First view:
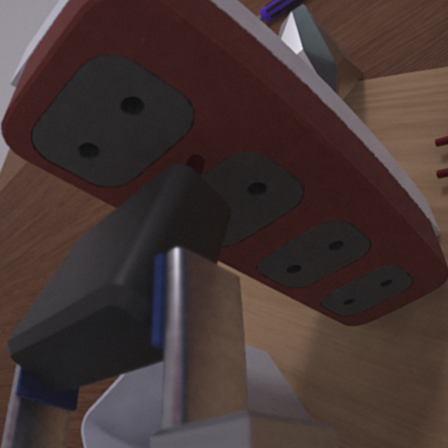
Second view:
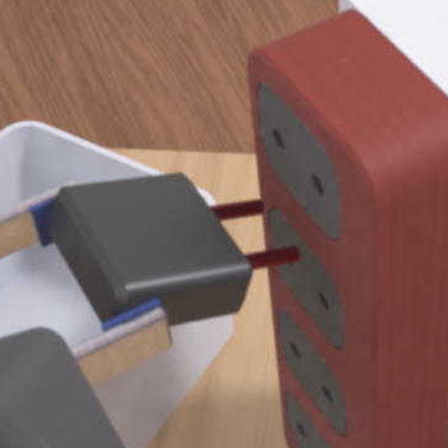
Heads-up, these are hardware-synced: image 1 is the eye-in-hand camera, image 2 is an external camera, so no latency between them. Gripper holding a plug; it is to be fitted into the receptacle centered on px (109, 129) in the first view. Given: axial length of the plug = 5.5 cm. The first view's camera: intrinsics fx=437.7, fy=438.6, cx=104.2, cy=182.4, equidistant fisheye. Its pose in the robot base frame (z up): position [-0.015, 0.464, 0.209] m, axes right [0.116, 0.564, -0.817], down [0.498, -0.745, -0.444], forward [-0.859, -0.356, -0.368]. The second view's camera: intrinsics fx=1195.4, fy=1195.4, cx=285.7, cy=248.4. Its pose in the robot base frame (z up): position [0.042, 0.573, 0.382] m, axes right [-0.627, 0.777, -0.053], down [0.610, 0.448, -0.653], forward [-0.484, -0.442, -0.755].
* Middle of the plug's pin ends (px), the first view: [171, 181]
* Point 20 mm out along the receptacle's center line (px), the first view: [101, 188]
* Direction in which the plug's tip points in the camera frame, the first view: [0.39, -0.54, 0.75]
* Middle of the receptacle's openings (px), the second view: [297, 162]
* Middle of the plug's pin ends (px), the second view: [278, 229]
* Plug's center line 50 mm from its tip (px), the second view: [98, 258]
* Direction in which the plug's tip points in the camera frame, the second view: [0.84, -0.14, 0.53]
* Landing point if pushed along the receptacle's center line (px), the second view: [304, 217]
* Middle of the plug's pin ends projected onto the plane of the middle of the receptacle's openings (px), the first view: [170, 159]
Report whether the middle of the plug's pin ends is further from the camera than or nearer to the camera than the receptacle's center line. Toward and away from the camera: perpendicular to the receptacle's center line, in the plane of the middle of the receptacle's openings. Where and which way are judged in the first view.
Further
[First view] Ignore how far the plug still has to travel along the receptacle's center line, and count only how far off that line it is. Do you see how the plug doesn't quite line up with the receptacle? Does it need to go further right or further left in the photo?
It needs to go further left.
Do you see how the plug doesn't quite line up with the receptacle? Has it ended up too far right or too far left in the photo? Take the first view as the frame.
It's ended up too far right.
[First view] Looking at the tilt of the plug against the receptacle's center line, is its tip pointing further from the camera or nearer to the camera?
Further
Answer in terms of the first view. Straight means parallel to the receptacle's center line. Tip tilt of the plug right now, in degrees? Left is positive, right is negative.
-17°
